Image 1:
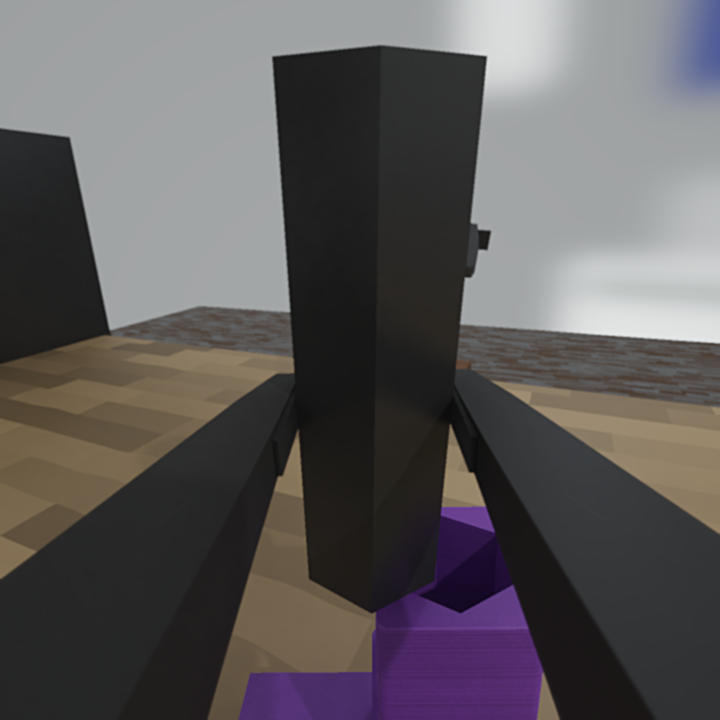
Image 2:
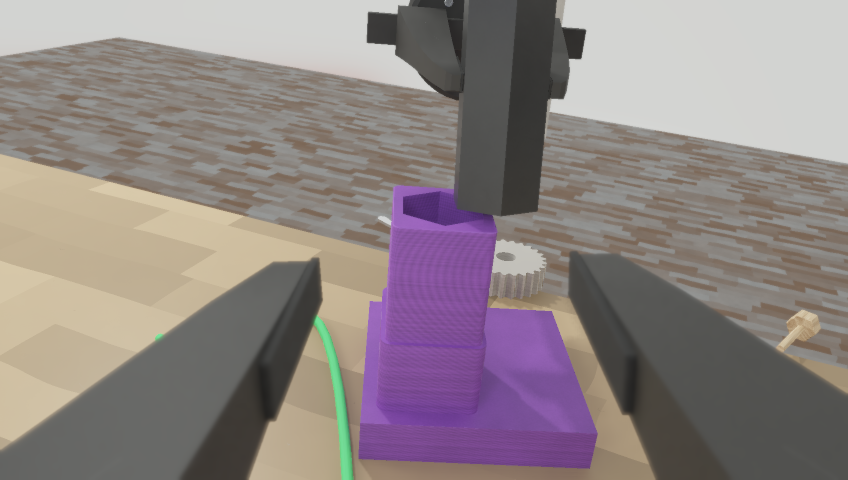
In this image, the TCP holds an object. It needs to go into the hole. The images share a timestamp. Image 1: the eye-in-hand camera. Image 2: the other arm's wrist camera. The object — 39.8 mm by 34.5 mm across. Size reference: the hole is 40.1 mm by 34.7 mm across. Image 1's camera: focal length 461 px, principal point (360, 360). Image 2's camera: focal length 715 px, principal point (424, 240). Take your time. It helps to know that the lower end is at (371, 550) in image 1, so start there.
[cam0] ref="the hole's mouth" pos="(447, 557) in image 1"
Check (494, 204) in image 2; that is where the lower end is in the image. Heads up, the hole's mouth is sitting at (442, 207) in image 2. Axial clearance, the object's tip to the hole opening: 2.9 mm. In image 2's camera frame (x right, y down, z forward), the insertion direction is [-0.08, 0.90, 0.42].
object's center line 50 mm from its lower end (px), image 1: (373, 405)
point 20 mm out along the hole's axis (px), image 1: (449, 499)
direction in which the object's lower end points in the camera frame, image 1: [0.00, 0.90, 0.44]
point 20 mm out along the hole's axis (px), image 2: (446, 164)
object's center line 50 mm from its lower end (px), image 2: (502, 88)
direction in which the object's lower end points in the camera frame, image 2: [-0.04, 0.96, 0.29]
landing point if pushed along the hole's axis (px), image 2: (493, 210)
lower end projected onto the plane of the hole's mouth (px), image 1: (371, 558)
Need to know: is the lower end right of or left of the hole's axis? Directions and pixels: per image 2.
right
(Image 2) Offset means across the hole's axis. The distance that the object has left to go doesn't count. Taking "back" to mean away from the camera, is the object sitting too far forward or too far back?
too far back
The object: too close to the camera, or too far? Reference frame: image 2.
Too far
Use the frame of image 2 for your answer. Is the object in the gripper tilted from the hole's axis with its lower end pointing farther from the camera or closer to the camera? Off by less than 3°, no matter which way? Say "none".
closer
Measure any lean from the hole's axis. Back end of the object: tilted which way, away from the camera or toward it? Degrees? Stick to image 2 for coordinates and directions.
Away from the camera, 8°
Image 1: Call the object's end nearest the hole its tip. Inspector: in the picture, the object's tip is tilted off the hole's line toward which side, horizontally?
Left
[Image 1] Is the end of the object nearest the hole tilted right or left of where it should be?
left
